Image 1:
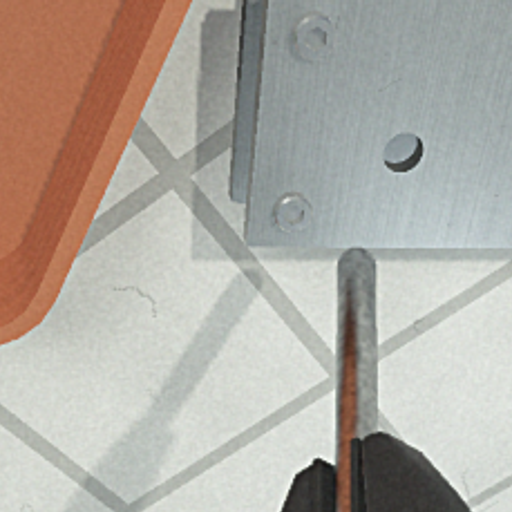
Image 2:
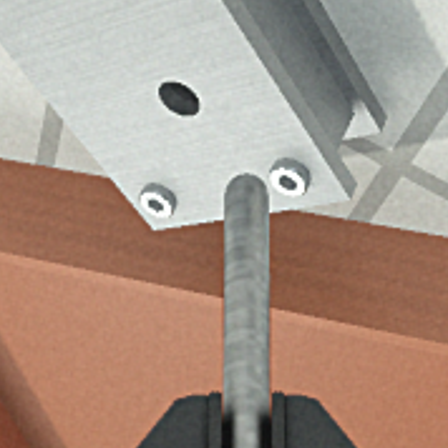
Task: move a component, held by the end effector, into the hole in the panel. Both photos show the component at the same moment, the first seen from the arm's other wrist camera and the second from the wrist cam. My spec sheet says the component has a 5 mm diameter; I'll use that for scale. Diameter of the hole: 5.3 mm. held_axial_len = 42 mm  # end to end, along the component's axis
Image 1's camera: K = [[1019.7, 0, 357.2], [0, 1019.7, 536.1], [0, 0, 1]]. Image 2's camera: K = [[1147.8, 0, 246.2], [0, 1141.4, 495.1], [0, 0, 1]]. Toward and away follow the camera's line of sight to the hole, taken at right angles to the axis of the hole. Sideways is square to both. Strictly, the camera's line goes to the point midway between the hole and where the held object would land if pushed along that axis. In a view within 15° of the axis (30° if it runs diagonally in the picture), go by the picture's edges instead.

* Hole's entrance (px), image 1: (403, 152)
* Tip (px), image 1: (356, 252)
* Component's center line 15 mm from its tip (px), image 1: (356, 349)
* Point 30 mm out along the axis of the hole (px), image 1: (480, 284)
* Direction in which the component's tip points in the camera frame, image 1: [0.00, -0.90, 0.44]
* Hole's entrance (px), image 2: (179, 99)
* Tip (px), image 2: (246, 179)
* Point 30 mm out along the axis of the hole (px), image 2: (70, 295)
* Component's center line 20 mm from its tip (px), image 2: (246, 326)
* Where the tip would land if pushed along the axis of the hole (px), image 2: (271, 129)
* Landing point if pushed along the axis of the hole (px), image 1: (341, 219)
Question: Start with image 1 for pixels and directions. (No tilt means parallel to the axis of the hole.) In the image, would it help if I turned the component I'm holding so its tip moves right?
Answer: No
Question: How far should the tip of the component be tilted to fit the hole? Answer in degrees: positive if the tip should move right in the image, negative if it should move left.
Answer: -19.6°
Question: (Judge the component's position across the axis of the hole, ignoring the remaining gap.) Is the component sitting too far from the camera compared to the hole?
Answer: Yes
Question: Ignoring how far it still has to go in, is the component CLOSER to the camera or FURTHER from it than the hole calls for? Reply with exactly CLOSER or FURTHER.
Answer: FURTHER
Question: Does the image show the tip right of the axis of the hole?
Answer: No
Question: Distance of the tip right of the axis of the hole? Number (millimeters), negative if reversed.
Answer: -11
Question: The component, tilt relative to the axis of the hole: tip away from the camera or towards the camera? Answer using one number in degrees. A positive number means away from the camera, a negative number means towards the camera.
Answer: -8.9
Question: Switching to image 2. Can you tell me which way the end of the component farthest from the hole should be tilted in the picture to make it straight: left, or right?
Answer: Left
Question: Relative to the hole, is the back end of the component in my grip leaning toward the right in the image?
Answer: Yes
